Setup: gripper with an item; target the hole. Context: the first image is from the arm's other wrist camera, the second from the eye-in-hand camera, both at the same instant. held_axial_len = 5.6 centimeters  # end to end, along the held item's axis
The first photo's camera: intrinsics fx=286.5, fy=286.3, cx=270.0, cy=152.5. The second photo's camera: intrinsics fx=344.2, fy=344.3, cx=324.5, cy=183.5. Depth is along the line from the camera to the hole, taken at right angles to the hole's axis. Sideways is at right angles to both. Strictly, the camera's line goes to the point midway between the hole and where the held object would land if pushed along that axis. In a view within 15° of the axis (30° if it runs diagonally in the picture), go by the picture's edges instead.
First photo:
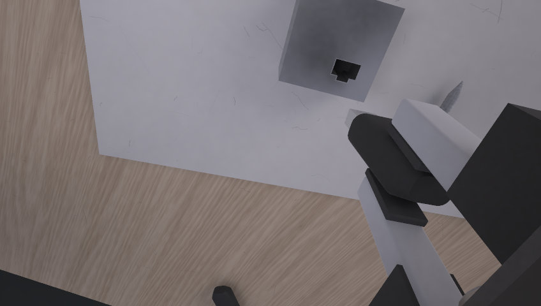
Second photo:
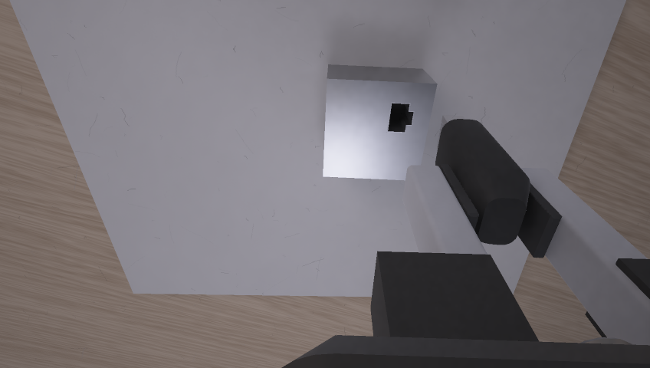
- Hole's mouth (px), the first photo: [345, 69]
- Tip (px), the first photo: [359, 118]
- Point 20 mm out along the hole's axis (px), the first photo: [355, 82]
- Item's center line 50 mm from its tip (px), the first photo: [421, 179]
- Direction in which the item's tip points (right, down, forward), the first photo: [-0.04, -0.43, 0.90]
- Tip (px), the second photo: [449, 131]
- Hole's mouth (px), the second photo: [398, 118]
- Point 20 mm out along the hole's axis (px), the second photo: [407, 136]
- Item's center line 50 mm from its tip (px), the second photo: [493, 207]
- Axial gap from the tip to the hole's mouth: 27 mm
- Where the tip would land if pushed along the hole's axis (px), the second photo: [430, 106]
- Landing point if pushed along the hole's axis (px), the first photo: [346, 96]
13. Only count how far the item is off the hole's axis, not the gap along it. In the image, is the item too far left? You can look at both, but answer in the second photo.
No
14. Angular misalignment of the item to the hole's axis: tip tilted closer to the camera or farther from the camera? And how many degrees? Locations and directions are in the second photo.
Farther, 6°
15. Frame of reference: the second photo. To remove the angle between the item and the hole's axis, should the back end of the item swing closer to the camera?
No
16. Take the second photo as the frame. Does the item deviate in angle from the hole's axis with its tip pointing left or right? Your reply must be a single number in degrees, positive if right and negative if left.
3
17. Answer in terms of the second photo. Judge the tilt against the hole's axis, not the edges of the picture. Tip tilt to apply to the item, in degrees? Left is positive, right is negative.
+3°
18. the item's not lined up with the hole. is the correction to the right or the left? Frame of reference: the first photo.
to the left
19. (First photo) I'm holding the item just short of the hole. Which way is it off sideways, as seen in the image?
Right.
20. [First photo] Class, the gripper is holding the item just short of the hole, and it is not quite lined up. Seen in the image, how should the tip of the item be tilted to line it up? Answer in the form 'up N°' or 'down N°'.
up 5°
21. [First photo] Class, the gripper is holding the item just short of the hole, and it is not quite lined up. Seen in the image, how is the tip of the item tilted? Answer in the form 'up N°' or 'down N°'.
down 5°
